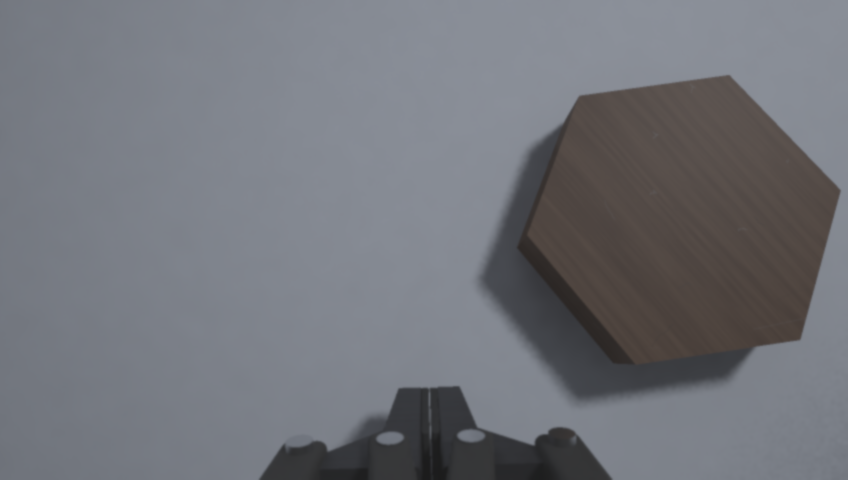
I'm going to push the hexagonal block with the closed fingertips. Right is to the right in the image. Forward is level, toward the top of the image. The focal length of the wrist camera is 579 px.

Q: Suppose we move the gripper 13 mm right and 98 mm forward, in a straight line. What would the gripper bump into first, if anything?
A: Nothing
